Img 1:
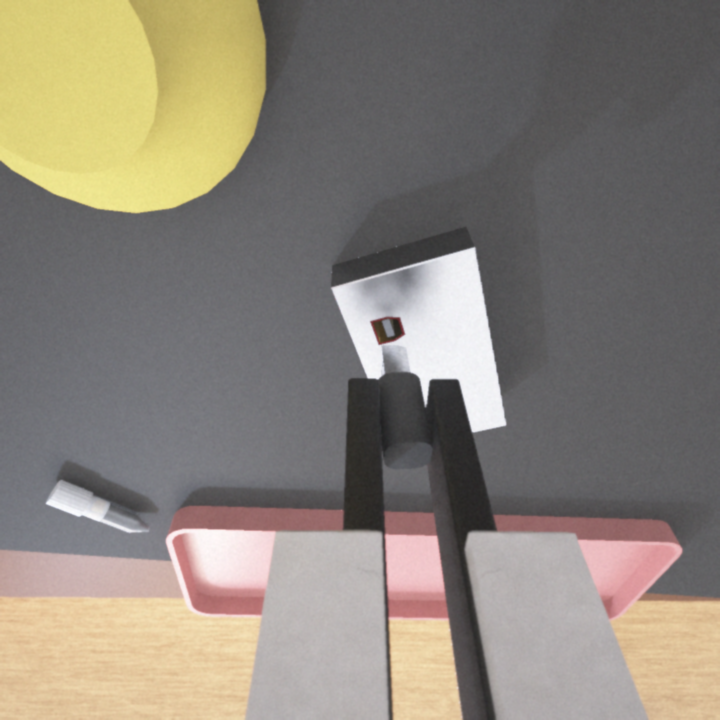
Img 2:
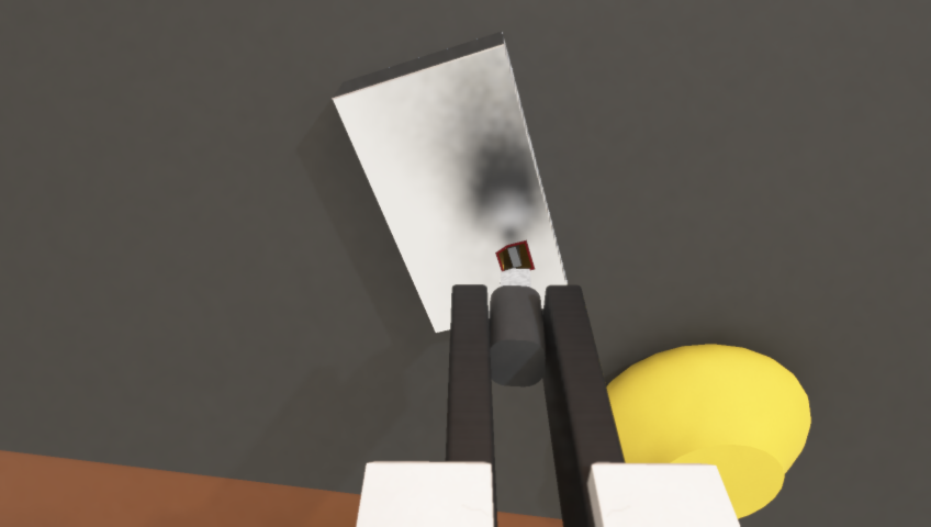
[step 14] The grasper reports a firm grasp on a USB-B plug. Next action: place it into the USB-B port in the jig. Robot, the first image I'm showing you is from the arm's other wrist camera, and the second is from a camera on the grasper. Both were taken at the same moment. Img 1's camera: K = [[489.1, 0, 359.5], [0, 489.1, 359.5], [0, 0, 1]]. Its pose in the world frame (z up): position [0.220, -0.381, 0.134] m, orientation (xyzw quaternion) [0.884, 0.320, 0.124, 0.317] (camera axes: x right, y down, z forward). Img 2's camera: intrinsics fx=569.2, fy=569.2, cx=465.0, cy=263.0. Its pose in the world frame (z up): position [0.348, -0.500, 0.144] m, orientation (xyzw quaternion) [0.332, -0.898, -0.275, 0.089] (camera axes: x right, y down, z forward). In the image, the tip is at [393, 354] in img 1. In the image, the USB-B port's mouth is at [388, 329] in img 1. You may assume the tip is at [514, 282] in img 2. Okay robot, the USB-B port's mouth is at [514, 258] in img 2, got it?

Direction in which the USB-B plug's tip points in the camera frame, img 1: [-0.06, -0.72, 0.69]
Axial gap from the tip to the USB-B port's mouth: 0.011 m
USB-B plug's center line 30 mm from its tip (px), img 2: [516, 351]
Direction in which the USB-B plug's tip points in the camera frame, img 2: [0.07, -0.45, 0.89]
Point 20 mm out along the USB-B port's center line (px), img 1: [392, 373]
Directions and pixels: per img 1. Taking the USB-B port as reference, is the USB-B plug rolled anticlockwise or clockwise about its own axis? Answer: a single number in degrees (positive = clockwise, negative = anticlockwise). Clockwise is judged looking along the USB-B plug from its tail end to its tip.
18
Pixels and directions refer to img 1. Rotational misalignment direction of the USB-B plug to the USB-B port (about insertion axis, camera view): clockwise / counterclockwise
clockwise
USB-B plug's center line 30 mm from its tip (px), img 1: [405, 441]
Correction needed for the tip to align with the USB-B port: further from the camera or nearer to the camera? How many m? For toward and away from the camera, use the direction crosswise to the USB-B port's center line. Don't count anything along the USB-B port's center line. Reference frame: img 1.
0.000 m
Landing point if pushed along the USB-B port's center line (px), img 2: [512, 257]
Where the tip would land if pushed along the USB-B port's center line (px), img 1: [390, 330]
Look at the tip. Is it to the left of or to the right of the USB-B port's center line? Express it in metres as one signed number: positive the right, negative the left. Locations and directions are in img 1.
0.001
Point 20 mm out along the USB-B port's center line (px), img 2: [518, 303]
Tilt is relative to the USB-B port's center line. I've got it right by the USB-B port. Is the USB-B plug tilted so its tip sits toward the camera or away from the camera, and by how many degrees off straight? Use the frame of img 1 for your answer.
Tip toward the camera, 7°
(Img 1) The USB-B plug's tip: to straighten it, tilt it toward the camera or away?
Away, by 7°.
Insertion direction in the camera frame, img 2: [0.02, -0.55, 0.83]
